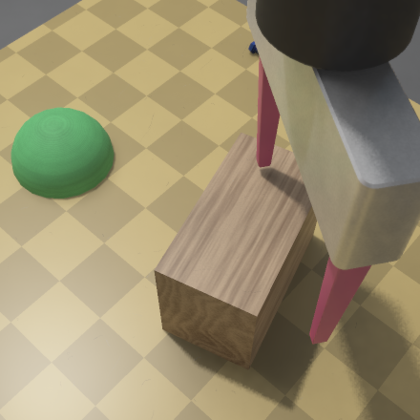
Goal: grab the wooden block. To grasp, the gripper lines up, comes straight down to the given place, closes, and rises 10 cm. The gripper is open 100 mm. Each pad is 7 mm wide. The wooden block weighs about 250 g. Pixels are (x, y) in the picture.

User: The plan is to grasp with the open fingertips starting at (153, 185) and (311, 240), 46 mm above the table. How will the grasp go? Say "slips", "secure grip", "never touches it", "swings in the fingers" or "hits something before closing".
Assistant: secure grip
